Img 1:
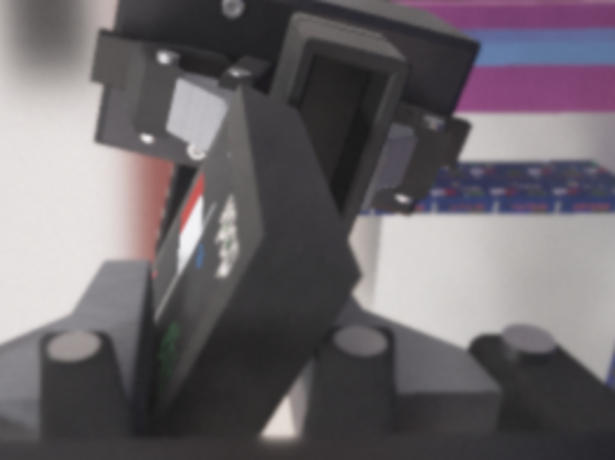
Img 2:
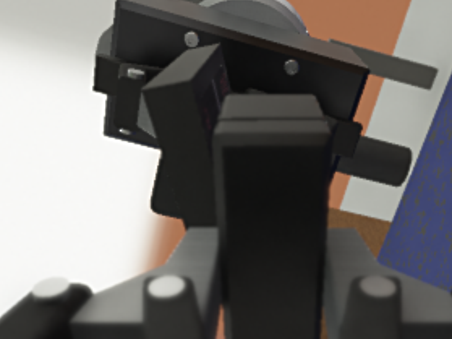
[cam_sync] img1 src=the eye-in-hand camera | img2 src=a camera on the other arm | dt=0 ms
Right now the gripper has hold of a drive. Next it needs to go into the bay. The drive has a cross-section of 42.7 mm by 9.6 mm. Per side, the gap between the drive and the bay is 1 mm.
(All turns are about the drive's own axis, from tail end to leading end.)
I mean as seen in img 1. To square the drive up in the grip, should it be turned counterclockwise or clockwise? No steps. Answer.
Counterclockwise
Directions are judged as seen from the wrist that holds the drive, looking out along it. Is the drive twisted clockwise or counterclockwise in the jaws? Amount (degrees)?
Clockwise, 26°
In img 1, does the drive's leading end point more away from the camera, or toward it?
Away
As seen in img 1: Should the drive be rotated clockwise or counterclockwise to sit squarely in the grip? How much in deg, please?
Counterclockwise, 26°
